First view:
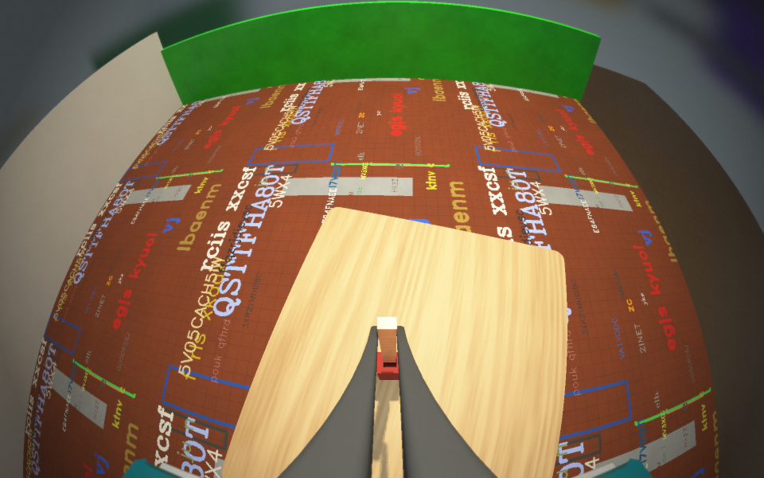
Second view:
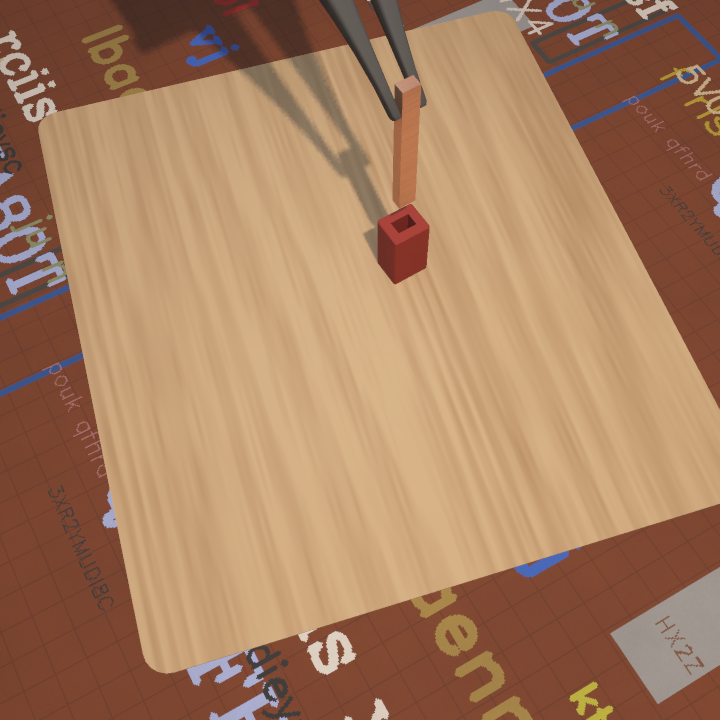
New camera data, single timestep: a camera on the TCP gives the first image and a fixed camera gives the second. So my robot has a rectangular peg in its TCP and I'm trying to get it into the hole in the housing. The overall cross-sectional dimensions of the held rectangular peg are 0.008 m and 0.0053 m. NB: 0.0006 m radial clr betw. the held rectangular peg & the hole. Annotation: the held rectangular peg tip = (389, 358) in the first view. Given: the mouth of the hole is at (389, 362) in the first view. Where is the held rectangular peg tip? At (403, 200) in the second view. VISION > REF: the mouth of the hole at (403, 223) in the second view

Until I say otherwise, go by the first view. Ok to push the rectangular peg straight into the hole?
Yes. It's lined up and straight, so guide it straight in.
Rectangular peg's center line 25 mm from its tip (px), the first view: (388, 348)
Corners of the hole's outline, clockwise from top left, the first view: (383, 358), (396, 358), (396, 367), (383, 367)
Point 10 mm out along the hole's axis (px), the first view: (389, 359)
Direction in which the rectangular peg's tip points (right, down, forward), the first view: [0.02, 0.57, 0.82]
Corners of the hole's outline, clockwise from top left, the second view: (390, 223), (408, 213), (416, 224), (398, 233)
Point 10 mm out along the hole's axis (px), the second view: (404, 209)
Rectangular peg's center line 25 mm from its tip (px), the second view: (405, 161)
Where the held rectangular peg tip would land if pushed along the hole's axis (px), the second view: (402, 222)
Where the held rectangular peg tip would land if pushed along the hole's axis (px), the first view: (389, 363)
